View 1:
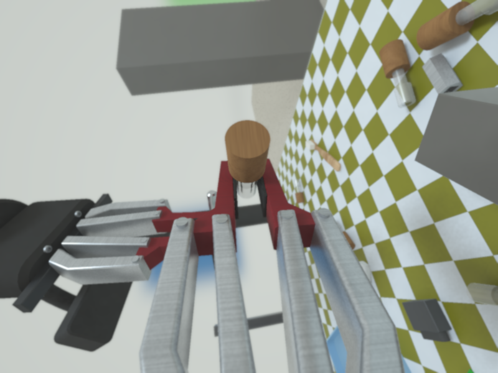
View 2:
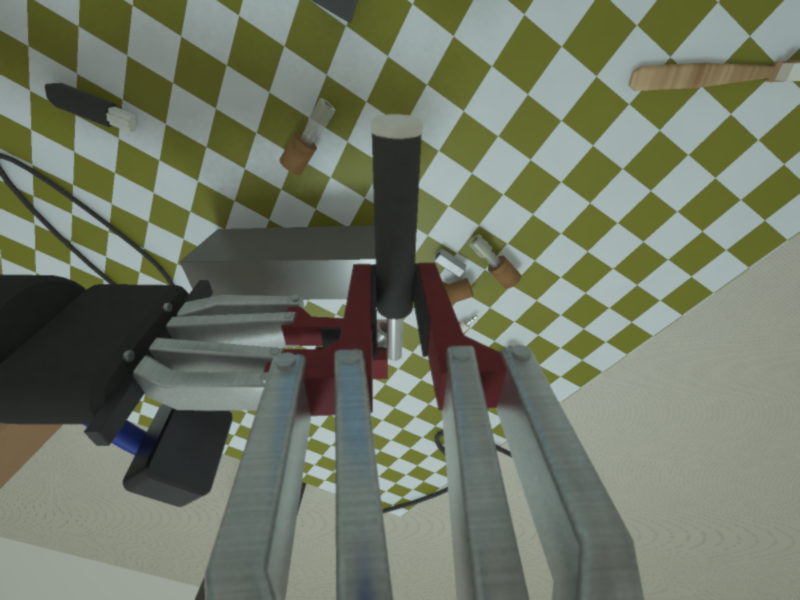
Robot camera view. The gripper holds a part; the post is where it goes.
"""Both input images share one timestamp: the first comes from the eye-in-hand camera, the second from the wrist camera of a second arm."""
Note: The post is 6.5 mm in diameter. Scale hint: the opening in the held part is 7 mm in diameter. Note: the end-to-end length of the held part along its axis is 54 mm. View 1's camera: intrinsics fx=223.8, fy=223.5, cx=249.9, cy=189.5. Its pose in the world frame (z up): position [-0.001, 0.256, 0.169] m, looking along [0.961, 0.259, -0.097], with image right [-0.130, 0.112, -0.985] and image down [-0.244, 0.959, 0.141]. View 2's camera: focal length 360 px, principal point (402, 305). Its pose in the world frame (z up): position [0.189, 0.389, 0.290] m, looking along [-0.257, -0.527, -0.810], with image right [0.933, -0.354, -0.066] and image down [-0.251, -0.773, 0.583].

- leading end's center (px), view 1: (246, 189)
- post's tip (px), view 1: (211, 192)
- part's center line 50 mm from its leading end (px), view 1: (247, 144)
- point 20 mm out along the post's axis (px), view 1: (207, 165)
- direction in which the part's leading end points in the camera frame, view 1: [-0.02, 0.38, 0.92]
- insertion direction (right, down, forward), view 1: [0.01, 0.80, 0.60]
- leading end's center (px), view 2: (385, 327)
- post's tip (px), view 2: (394, 356)
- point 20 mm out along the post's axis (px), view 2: (393, 387)
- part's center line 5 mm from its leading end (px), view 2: (380, 334)
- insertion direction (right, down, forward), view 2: [0.02, -0.78, -0.62]
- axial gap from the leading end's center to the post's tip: 3.6 mm
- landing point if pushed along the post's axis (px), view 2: (385, 322)
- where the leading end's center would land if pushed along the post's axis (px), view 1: (246, 194)
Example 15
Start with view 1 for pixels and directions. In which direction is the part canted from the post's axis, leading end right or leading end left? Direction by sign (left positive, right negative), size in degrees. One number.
-2
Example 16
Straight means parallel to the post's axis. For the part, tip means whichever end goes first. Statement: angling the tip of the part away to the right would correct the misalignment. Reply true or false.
false
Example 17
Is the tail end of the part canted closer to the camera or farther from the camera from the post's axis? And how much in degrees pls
closer, 31 degrees
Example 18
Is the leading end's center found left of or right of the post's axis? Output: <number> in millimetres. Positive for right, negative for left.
+22.2
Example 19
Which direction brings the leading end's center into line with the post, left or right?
left
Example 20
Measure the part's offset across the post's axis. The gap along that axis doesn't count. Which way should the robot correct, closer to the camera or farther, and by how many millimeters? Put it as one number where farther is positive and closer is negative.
+5.2 mm
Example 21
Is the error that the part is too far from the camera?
No
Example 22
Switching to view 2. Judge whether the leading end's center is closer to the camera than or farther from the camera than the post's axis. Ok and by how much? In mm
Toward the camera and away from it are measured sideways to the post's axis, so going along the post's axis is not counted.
farther, 22.4 mm
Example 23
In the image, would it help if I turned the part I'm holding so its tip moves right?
No
